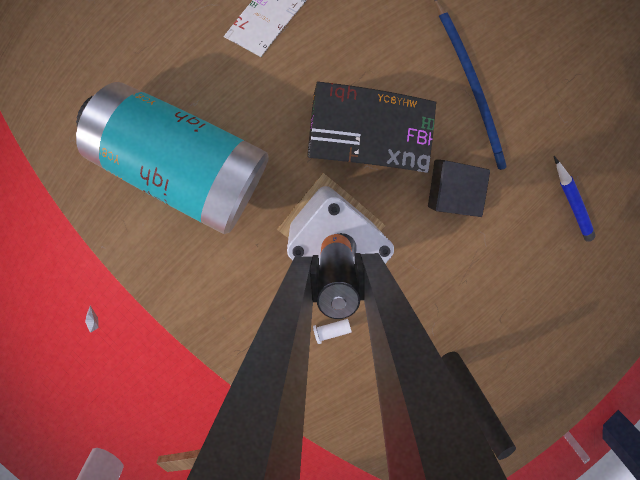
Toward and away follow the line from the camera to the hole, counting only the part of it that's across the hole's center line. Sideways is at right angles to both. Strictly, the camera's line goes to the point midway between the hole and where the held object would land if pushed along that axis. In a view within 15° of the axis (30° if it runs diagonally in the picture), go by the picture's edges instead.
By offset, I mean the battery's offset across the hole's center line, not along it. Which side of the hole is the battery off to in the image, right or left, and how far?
Left, 1.9 mm
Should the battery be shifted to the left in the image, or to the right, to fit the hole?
It should be shifted to the right.
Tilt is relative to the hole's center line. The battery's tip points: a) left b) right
b
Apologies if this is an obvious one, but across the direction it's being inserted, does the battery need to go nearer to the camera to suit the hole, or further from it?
further
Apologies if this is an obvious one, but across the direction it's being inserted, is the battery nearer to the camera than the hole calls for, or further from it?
nearer
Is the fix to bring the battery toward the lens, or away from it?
Away from the lens, 1.8 mm.
